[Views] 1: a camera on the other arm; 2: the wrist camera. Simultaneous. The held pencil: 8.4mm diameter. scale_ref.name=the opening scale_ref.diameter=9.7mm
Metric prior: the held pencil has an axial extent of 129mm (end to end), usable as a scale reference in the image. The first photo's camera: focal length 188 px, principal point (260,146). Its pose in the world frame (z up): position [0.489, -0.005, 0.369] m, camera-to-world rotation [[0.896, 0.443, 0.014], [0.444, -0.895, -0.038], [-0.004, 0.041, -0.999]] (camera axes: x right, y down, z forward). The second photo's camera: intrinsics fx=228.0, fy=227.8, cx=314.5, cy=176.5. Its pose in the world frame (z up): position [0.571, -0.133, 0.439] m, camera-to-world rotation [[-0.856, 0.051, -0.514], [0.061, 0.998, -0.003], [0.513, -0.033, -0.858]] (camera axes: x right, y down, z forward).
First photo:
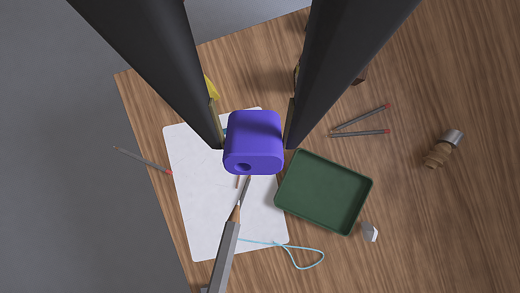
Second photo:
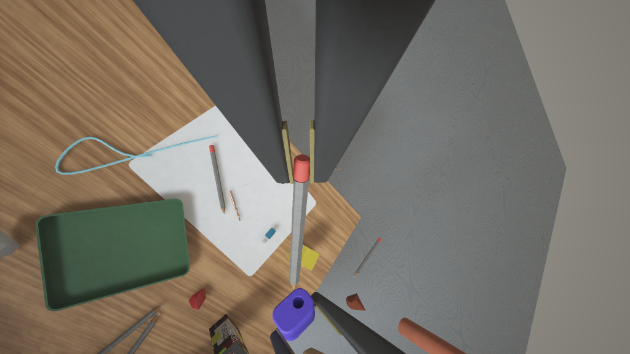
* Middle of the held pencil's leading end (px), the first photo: (238,200)
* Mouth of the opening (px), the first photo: (242,167)
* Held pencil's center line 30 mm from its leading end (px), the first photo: (223,260)
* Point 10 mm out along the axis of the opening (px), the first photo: (241,182)
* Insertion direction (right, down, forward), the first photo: [0.00, -0.80, 0.60]
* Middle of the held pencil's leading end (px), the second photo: (293,288)
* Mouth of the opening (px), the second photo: (298,302)
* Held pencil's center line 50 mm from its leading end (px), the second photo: (296,252)
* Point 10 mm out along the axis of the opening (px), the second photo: (297,298)
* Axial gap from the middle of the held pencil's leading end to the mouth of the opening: 17.5 mm
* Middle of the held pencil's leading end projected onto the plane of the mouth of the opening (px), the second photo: (295,294)
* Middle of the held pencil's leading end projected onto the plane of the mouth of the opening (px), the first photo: (240,172)
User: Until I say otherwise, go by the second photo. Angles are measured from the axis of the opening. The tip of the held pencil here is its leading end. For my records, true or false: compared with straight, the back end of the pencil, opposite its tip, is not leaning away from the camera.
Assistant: False
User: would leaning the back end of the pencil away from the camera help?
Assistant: no
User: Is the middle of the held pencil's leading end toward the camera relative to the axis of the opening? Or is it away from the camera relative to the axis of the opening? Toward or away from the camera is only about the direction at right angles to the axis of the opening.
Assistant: Away
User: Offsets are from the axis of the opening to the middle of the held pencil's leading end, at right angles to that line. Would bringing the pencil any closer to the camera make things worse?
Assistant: No
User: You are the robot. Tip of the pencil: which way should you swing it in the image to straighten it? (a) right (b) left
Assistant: a
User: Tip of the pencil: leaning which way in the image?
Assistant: Left
